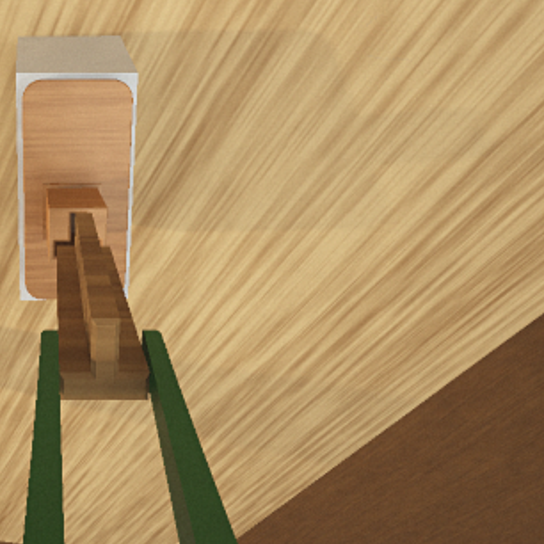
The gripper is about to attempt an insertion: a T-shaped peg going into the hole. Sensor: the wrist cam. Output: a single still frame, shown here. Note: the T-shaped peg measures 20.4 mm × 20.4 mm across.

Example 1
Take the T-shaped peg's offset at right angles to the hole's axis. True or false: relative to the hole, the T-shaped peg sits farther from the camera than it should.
False
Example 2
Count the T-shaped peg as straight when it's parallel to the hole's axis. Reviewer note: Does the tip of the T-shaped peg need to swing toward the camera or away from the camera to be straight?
The tip needs to swing 2° toward the camera.
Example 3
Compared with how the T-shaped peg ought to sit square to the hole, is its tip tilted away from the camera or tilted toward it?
Away from the camera
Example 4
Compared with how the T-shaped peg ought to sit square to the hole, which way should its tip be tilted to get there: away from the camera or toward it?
Toward it
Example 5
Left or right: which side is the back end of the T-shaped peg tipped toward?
Left
